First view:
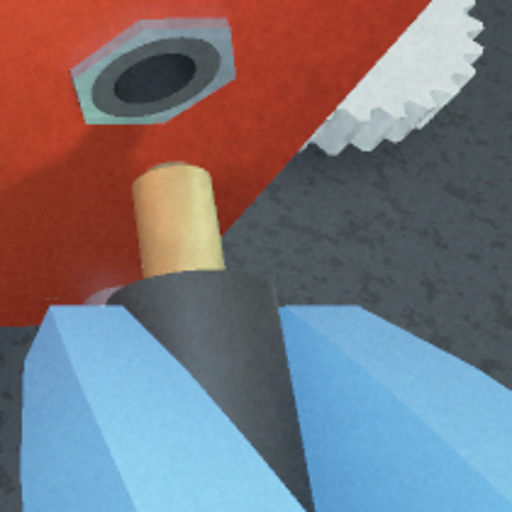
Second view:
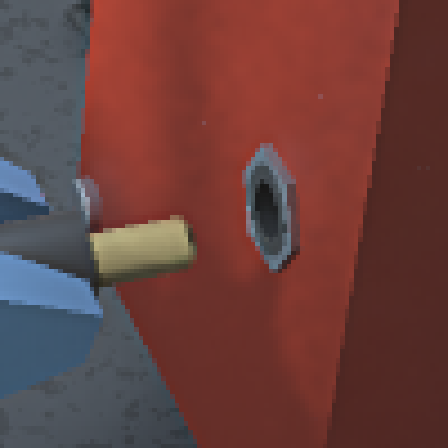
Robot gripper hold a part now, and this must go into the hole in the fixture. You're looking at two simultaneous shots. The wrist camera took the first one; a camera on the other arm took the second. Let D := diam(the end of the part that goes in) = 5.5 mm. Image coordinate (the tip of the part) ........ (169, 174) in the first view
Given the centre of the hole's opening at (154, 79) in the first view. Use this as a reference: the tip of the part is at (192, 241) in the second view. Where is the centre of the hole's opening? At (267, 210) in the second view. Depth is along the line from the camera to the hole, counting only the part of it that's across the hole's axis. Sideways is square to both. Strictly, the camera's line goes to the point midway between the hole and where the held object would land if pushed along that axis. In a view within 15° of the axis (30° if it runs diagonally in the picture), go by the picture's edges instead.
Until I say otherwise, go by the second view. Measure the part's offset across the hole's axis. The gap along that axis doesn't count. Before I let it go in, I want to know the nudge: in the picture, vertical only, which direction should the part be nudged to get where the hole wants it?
Up
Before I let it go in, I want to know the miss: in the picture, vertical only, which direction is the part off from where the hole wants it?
Down
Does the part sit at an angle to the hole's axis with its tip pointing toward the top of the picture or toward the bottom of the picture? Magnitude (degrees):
2 deg up
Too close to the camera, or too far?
Too far.
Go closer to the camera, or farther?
Closer.
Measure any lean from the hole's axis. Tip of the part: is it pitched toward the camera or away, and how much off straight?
Toward, 9°
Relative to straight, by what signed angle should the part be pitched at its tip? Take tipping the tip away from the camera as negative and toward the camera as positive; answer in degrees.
-9°
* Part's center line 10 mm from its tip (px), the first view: (185, 288)
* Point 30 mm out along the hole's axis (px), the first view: (282, 415)
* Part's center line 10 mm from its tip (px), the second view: (95, 261)
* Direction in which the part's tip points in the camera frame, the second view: [0.98, -0.20, 0.04]
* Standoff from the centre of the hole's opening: 7.8 mm
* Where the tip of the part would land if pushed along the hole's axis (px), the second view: (264, 229)
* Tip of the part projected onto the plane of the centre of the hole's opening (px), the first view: (141, 99)
